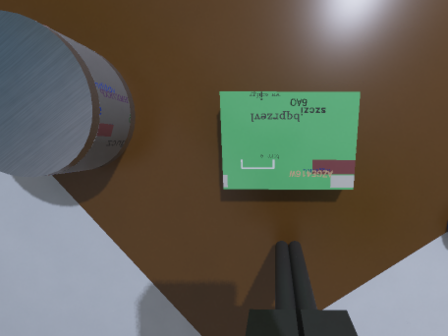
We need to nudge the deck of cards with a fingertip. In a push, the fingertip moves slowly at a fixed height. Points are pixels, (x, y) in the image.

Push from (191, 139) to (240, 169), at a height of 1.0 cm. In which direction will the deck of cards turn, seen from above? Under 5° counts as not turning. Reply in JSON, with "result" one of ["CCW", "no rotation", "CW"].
{"result": "CCW"}
